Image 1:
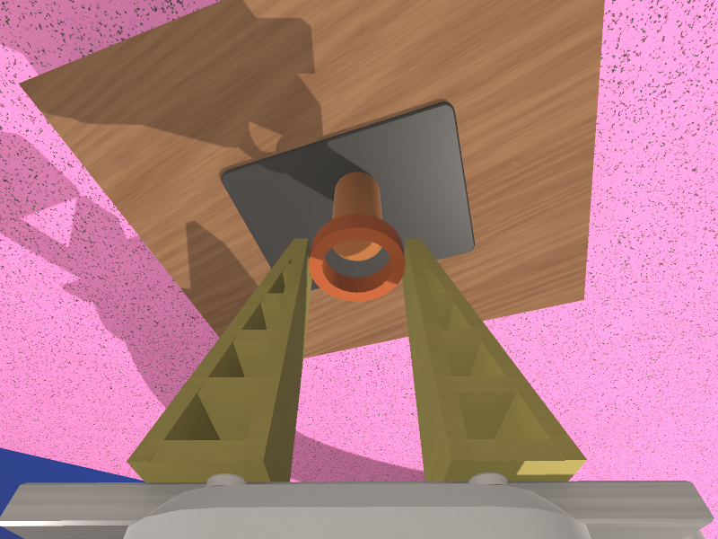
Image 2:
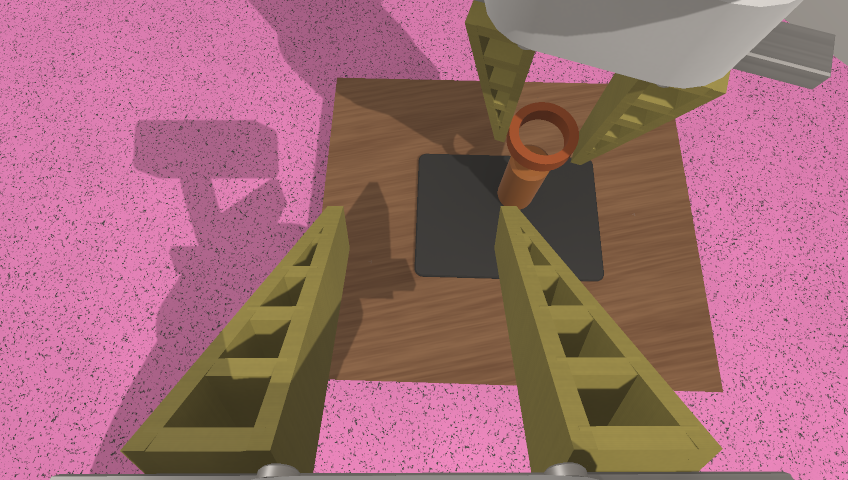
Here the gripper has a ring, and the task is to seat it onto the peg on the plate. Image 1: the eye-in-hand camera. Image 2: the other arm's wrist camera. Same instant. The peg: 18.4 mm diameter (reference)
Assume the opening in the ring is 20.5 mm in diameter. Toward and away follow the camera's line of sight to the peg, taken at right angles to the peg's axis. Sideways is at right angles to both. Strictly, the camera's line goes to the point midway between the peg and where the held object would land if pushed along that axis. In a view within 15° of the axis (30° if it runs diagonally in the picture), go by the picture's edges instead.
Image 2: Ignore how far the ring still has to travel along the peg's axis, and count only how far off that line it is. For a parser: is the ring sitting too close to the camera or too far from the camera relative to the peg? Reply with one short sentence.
It is too far from the camera.
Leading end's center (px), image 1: (357, 252)
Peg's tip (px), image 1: (357, 241)
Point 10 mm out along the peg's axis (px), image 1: (357, 259)
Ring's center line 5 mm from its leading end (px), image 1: (357, 262)
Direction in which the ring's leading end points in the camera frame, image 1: [0.00, -0.65, 0.76]
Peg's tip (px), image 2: (531, 160)
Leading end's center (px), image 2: (539, 141)
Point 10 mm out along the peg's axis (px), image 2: (536, 149)
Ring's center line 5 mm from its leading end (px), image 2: (542, 135)
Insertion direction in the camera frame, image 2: [0.00, 0.30, 0.95]
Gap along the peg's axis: 1.12 cm
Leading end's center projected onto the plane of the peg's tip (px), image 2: (533, 154)
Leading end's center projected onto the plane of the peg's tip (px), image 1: (357, 232)
